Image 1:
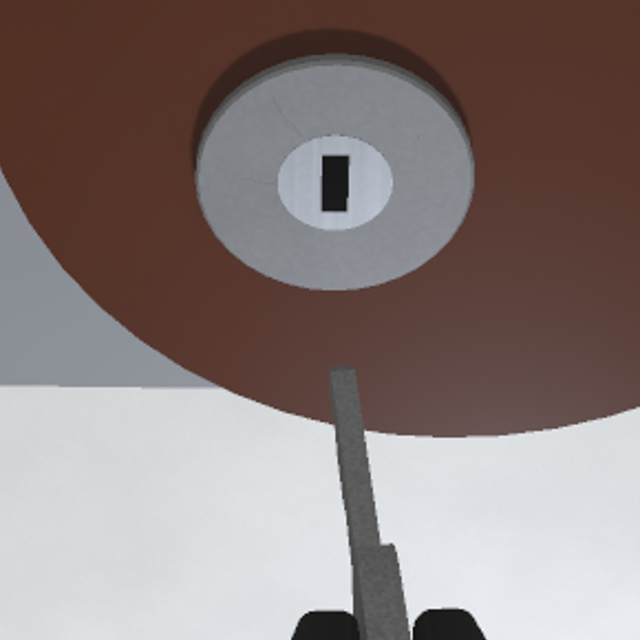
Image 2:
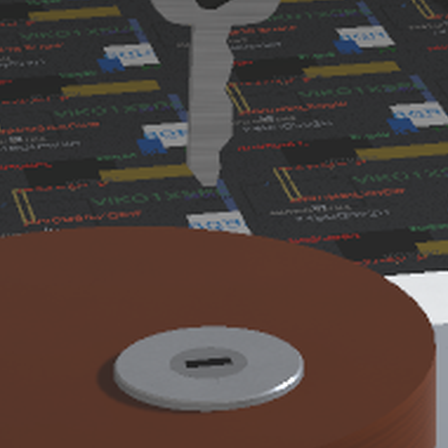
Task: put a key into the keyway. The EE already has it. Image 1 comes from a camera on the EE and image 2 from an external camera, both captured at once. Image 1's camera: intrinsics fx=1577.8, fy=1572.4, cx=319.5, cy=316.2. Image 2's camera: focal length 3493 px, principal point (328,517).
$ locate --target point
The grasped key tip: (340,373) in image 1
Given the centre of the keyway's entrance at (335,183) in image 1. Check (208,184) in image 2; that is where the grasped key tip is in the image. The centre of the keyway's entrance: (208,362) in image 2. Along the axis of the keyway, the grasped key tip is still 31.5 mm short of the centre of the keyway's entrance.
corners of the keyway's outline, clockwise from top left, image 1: (322,154), (349,155), (347,211), (320,211)
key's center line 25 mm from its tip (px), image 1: (369,580)
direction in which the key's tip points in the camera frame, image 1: [-0.09, -0.69, 0.72]
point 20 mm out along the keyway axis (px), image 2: (205,250)
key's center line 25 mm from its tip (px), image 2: (213,32)
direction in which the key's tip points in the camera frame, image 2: [-0.05, 0.94, 0.34]
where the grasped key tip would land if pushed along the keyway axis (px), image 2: (212,361)
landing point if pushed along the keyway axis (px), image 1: (337,188)
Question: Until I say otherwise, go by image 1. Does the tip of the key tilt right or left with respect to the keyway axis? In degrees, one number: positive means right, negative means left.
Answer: -5
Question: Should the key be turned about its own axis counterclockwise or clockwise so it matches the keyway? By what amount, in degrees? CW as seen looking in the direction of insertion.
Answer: clockwise, 2 degrees
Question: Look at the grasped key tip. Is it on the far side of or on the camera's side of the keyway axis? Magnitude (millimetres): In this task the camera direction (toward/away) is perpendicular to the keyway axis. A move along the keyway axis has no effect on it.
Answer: far side, 0.7 mm
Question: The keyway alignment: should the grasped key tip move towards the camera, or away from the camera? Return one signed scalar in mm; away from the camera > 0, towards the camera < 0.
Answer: -0.7
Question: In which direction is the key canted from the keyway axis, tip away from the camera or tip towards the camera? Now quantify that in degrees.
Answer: towards, 5 degrees
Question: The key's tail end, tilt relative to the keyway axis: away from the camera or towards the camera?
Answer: away
